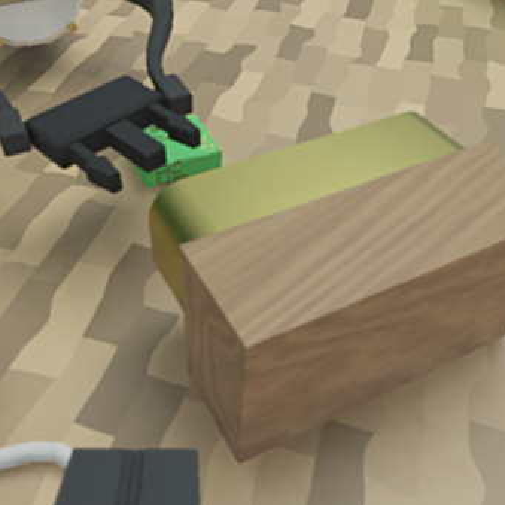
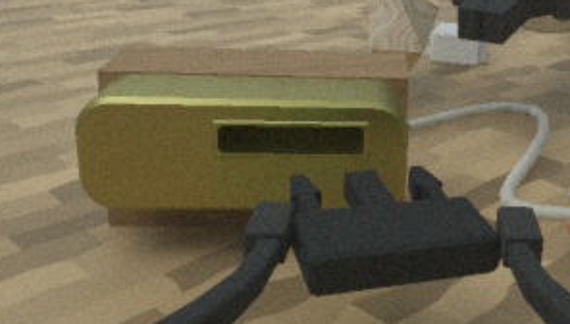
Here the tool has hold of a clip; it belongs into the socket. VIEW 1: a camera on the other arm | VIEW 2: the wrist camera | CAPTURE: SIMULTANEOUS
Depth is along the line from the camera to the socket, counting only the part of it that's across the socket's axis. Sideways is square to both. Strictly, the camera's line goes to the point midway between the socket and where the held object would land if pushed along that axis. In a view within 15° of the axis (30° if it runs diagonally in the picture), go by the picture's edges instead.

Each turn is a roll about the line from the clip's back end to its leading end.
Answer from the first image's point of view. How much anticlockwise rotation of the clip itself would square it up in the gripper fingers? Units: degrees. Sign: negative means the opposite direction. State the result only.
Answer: -2.2
